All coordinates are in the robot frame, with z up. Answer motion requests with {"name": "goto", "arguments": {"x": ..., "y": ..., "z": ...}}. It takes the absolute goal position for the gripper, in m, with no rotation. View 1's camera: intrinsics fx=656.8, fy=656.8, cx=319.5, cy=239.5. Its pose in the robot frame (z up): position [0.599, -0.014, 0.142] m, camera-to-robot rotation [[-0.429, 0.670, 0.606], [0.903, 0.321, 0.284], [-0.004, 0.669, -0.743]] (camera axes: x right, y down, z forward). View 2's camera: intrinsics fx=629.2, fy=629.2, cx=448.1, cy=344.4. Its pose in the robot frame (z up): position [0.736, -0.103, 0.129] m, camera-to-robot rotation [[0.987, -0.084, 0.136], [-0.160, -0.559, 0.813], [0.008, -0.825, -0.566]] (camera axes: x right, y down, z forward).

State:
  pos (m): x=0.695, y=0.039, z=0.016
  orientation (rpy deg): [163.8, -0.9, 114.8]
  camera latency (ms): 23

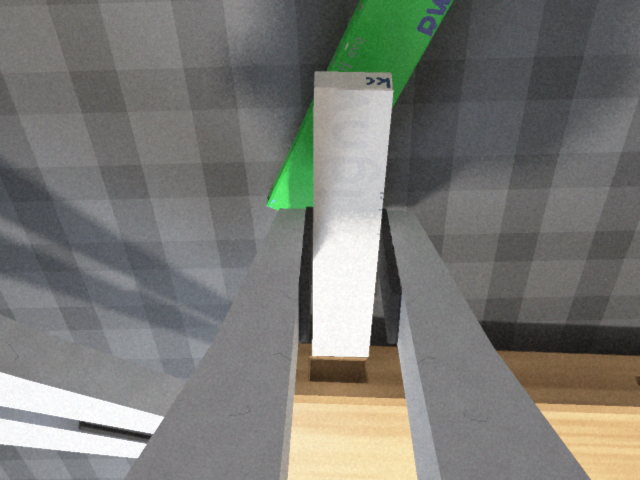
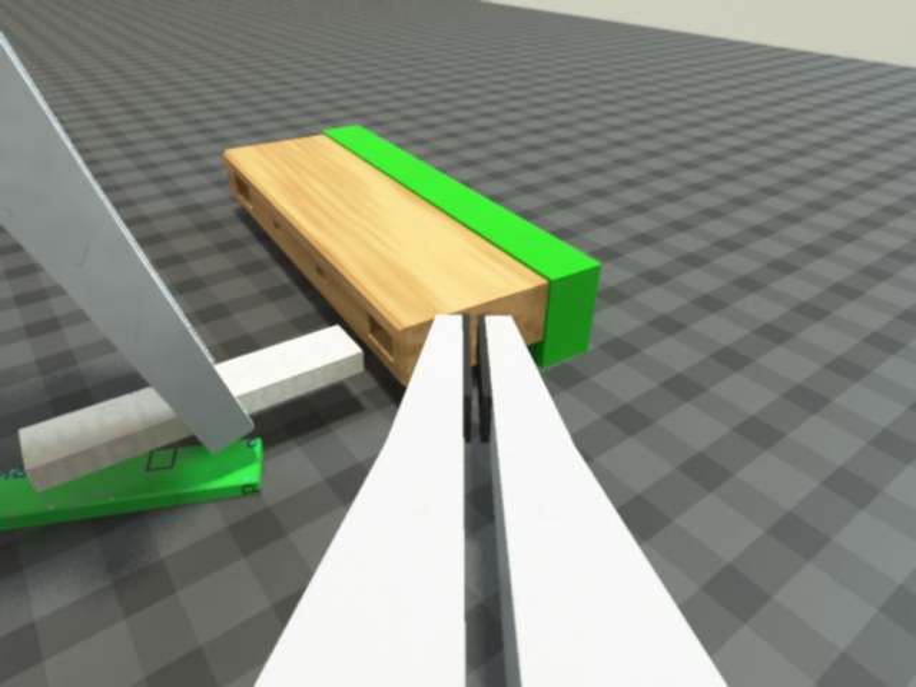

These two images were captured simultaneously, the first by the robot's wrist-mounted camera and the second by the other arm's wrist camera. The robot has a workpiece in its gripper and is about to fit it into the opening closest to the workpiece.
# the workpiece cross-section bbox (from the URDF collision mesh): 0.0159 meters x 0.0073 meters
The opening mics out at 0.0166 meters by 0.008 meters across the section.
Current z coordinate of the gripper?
0.016 m
